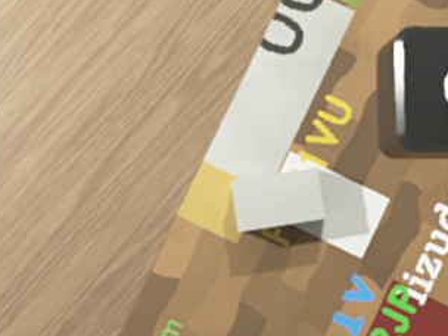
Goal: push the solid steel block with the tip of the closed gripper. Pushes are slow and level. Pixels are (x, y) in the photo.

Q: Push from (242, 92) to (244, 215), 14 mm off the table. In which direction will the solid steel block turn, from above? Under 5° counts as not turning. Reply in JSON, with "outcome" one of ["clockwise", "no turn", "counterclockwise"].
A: {"outcome": "counterclockwise"}
